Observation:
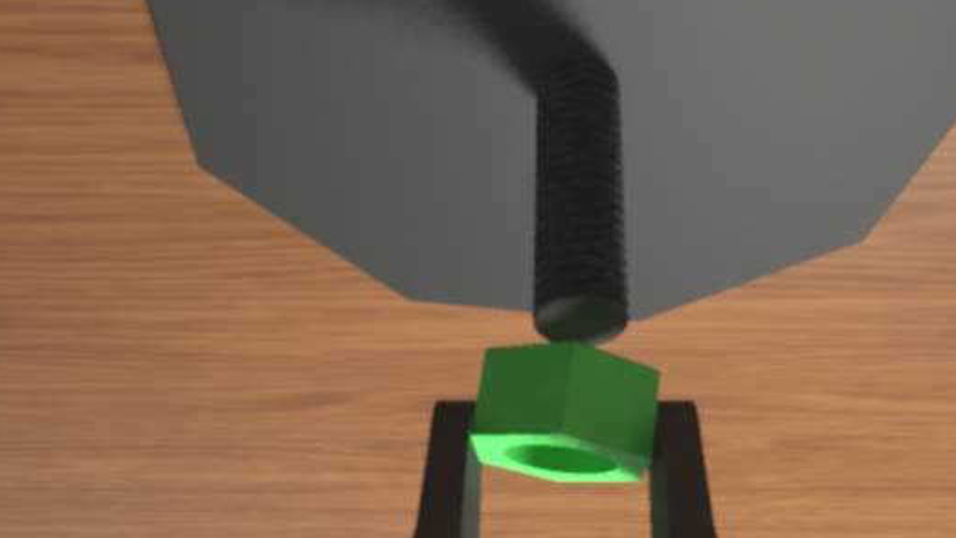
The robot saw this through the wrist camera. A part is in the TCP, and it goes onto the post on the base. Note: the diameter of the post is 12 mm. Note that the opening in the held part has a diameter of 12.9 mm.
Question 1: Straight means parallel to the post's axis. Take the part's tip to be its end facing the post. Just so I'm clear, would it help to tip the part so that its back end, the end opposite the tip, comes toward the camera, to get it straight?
Yes
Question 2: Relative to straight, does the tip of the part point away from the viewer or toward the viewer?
toward
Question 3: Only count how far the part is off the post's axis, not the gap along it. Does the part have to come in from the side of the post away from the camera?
No
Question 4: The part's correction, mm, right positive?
1.1 mm
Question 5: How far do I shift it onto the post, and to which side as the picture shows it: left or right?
1.1 mm to the right
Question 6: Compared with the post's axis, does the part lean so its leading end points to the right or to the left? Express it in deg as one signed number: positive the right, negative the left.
7
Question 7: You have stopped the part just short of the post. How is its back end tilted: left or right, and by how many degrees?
Left, 7°
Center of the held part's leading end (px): [571, 374]
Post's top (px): [580, 324]
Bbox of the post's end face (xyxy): [533, 298, 628, 348]
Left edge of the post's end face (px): [533, 325]
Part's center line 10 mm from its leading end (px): [560, 458]
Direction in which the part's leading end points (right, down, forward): [0.13, -0.95, 0.27]
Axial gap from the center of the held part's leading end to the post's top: 7.5 mm
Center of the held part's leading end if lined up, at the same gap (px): [581, 380]
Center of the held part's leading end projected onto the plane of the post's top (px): [571, 318]
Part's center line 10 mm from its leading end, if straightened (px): [571, 454]
